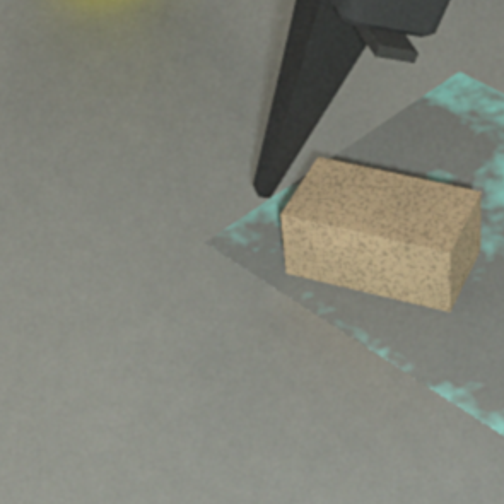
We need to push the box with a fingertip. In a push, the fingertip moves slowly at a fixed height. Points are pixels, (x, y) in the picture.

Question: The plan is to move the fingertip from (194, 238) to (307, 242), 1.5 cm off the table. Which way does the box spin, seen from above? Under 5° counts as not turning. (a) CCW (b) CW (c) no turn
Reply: c
